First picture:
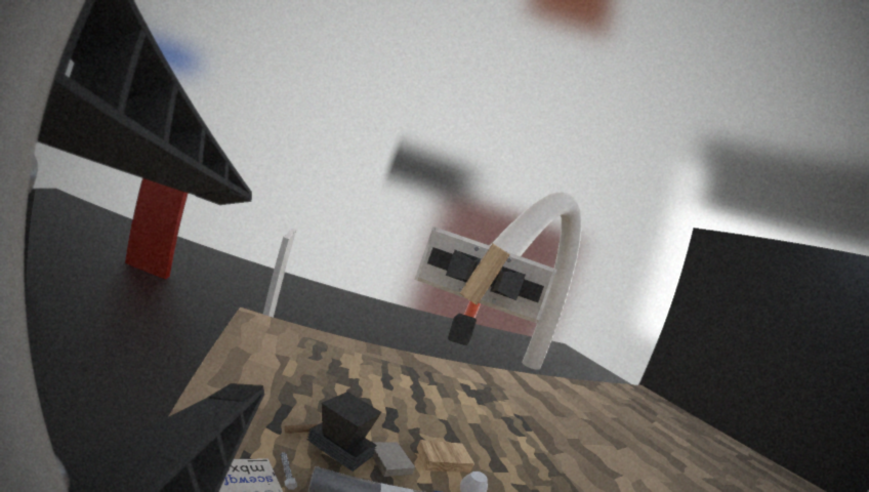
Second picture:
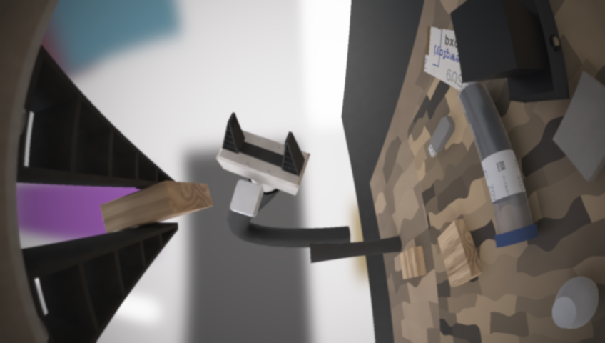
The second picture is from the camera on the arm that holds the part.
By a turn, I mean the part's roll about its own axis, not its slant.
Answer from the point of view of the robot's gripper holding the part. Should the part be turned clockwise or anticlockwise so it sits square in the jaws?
clockwise

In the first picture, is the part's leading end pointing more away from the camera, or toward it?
toward

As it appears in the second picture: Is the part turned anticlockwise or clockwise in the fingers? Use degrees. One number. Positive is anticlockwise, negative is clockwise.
13.8

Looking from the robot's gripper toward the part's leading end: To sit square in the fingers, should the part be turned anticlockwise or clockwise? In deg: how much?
clockwise, 13.8°

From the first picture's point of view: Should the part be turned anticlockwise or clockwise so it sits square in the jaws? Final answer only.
anticlockwise
